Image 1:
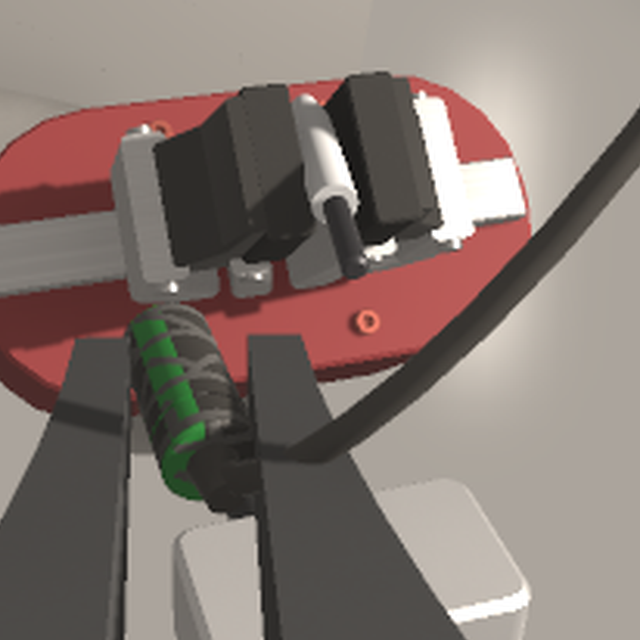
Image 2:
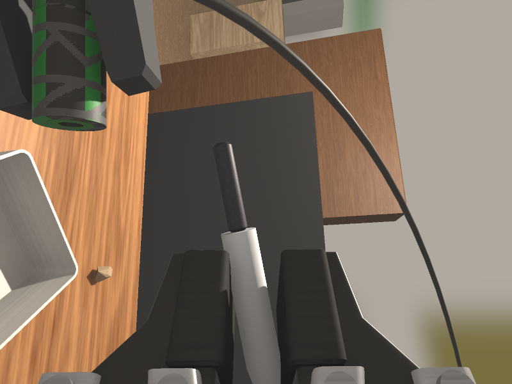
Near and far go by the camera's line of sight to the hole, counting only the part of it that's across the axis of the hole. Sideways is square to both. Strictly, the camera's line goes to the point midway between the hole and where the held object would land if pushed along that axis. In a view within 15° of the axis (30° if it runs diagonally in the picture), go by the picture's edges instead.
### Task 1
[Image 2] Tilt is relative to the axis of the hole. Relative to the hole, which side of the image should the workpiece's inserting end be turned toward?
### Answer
Right

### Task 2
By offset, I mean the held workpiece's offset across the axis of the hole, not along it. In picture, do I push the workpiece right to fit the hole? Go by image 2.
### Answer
No

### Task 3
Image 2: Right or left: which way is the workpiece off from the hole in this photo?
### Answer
It's off to the right.
